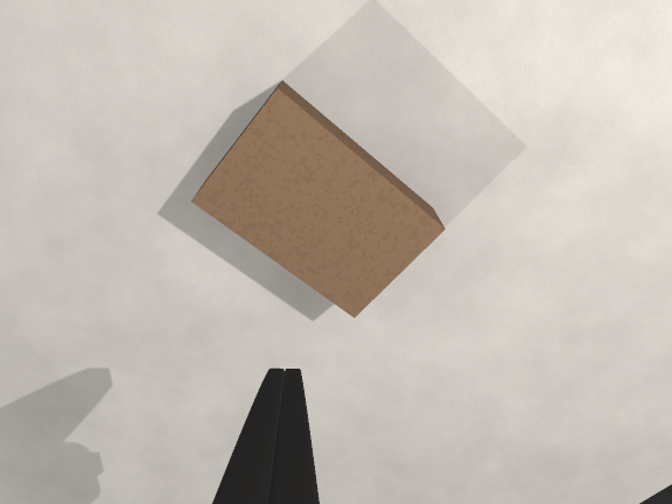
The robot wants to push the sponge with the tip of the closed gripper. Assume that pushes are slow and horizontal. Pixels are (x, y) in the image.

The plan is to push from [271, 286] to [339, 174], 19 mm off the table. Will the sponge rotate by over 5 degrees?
No
